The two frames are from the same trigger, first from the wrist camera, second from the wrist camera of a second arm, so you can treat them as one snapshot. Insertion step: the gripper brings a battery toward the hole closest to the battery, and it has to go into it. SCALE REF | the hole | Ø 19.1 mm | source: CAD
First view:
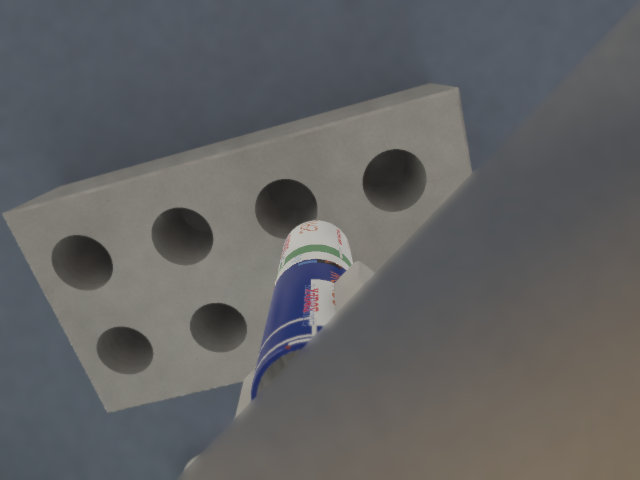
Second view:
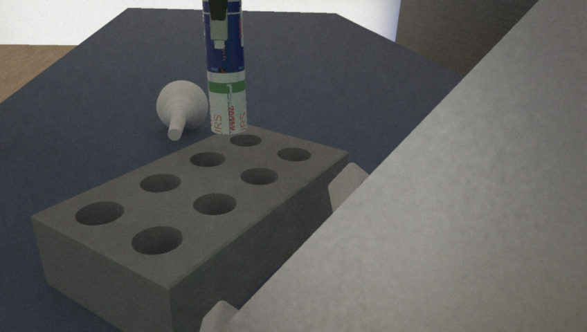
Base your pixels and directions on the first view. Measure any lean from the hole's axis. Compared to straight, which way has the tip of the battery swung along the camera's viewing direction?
Away from the camera
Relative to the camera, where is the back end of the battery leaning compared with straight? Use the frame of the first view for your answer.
Toward the camera
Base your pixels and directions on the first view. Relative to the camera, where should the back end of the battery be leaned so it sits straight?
Away from the camera
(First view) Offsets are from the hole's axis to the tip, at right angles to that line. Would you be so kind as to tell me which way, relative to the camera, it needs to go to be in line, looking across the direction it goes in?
Toward the camera
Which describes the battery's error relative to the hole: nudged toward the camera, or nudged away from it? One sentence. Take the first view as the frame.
It's nudged away from the camera.
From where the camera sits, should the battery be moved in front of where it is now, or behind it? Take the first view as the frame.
in front
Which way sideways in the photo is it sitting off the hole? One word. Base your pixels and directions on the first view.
right
